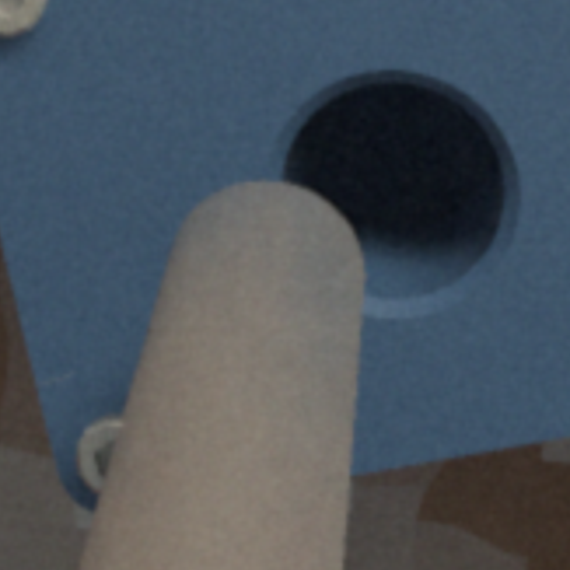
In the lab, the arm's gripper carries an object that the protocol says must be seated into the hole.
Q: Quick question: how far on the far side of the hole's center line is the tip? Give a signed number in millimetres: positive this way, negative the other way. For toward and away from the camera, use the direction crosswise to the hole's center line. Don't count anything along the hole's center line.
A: 3.5

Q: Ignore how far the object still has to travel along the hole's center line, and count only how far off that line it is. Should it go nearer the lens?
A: Yes

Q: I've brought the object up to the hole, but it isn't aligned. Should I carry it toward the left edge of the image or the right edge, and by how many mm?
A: The right edge, 8.3 mm

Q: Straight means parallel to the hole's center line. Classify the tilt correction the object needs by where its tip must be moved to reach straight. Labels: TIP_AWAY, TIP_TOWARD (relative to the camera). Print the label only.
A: TIP_AWAY

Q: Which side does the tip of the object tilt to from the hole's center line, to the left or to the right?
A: Left

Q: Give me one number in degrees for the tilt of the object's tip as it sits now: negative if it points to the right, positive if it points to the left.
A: +2°

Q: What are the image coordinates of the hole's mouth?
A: [391, 195]

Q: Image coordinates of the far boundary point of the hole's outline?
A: [370, 301]

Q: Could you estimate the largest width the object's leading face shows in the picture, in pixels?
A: 197 px

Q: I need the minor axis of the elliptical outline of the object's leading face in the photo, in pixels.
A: 184 px

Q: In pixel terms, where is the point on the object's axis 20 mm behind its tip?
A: [246, 382]

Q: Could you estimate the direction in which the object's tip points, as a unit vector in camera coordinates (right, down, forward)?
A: [0.11, -0.21, 0.97]

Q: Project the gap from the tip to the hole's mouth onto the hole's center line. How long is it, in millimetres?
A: Can't tell exactly from nearly end-on: about 2 to 23 mm. A side view would settle it.

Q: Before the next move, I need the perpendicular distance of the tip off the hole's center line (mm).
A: 9.0 mm
